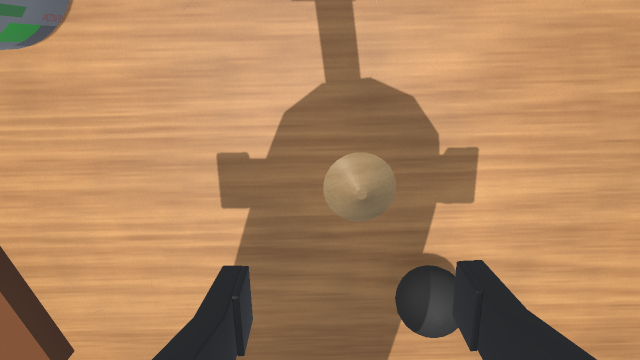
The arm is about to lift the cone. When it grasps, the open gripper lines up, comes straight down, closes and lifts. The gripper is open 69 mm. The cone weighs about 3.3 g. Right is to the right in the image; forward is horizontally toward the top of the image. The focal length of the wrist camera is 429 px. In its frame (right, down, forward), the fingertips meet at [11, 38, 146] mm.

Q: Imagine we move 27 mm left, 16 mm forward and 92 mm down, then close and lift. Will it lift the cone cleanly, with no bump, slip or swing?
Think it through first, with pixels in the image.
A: Open fingertips: [224, 171] and [353, 168]
Their height above the table: 5 mm
Way in: a finger hits the cone at [359, 189].
Answer: No

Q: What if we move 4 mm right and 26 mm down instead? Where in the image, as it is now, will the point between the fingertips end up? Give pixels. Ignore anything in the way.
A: [356, 255]
